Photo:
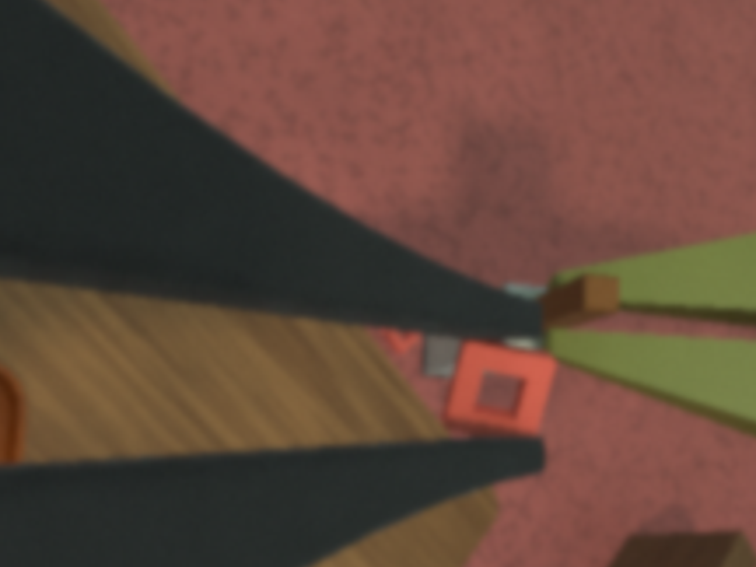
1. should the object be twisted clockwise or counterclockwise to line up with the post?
counterclockwise

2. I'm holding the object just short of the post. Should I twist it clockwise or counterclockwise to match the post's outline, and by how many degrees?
Counterclockwise, 6.6 degrees.

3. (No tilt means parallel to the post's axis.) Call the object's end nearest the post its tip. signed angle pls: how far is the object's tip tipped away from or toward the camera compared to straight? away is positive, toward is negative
+11.2°

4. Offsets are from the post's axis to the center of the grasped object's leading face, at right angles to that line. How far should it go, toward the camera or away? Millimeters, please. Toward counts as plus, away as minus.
-24 mm

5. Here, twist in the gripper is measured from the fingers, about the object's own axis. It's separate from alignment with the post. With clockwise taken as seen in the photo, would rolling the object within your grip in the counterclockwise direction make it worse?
No

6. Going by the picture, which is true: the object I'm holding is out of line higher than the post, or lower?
lower

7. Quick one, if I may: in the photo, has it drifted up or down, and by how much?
Down, 10 mm

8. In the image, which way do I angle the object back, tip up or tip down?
Tip down

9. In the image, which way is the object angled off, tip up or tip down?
Tip up

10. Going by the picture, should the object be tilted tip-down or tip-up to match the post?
tip-down
